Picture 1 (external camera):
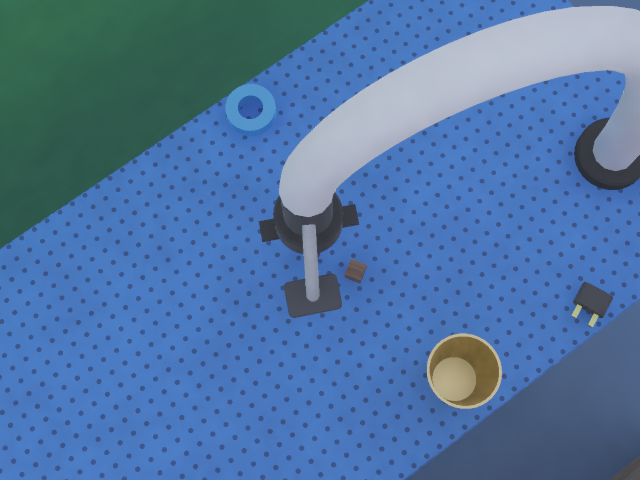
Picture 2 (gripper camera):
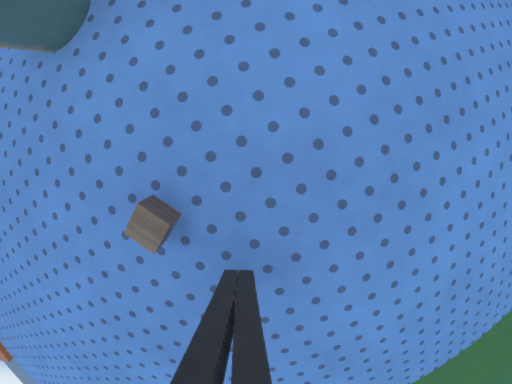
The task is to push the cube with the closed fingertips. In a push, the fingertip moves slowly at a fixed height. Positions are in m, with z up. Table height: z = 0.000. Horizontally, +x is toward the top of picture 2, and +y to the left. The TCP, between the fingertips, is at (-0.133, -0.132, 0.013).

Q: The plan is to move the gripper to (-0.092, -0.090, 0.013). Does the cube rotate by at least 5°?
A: Yes.

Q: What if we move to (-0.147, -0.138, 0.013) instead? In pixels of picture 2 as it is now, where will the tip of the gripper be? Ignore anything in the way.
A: (249, 303)

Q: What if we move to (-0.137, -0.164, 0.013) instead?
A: (295, 288)
